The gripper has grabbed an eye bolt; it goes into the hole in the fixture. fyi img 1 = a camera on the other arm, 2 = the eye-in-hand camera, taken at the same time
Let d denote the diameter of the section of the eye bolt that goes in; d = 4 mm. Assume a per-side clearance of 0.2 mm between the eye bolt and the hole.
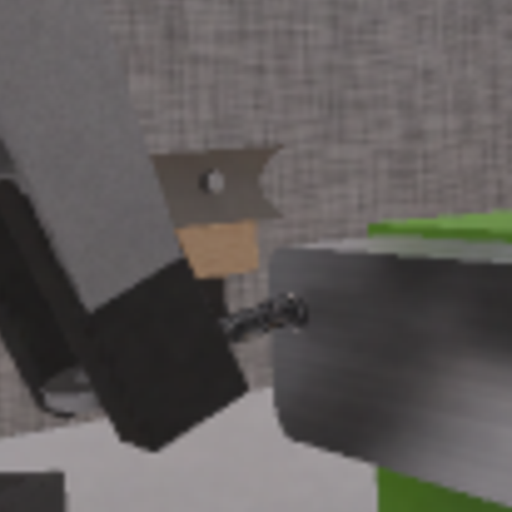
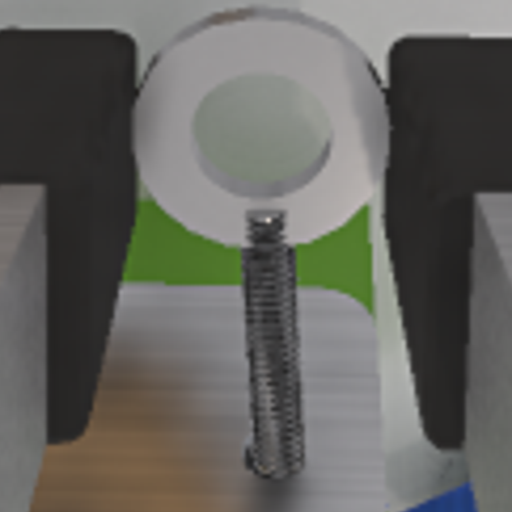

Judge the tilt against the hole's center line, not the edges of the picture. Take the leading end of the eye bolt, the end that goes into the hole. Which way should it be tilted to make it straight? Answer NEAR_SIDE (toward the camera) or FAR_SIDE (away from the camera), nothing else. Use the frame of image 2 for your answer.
FAR_SIDE
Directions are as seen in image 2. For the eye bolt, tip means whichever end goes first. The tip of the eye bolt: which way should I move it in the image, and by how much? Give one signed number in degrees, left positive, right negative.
4°
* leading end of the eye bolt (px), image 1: (292, 306)
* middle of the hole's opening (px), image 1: (298, 315)
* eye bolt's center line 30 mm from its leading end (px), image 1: (97, 385)
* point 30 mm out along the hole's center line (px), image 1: (87, 339)
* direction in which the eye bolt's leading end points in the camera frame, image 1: [0.83, -0.36, 0.42]
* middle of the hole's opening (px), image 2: (274, 452)
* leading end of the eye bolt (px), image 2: (279, 460)
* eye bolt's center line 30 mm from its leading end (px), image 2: (259, 98)
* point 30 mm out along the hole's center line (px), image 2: (283, 150)
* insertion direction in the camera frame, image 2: [-0.01, 0.81, 0.58]
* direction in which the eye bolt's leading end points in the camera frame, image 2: [0.05, 0.92, 0.38]
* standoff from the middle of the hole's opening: 0.6 mm
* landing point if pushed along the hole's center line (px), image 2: (279, 465)
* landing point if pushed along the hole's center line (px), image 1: (296, 305)
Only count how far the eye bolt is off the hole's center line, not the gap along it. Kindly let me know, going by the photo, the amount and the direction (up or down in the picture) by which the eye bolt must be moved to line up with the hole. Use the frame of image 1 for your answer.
Down, 1.2 mm
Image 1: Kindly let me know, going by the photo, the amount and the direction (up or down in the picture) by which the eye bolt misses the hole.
Up, 1.2 mm
